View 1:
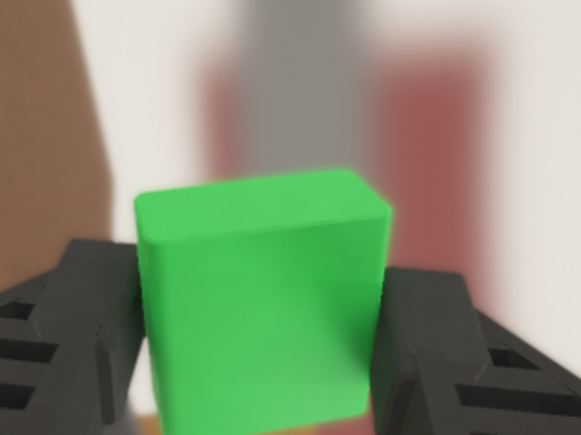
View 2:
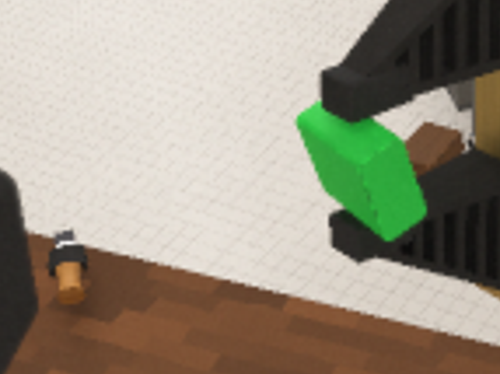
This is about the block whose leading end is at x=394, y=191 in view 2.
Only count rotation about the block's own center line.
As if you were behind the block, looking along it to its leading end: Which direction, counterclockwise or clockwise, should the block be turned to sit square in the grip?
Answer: Counterclockwise
